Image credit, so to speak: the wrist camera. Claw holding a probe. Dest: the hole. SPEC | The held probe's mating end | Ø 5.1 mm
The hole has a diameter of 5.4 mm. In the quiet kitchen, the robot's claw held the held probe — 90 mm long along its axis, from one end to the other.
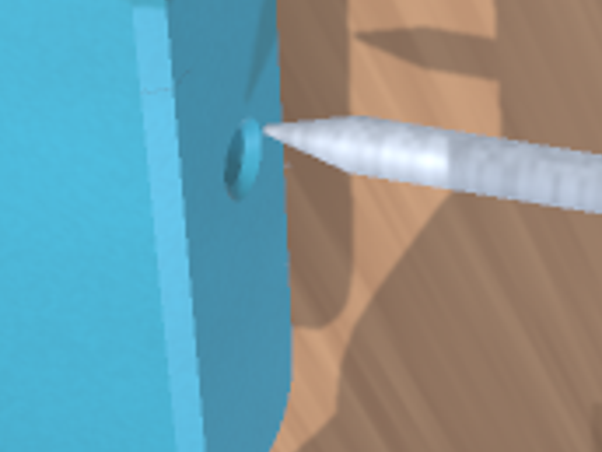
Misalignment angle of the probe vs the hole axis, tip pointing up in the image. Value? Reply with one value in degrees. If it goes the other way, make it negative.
0

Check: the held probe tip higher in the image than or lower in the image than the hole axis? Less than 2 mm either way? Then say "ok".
Higher

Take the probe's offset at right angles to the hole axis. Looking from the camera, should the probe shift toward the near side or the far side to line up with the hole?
Far side
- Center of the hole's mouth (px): [243, 159]
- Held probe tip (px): [265, 129]
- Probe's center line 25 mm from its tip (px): [557, 177]
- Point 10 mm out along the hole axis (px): [359, 178]
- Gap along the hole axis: 2 mm
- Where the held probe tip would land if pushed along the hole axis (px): [239, 125]
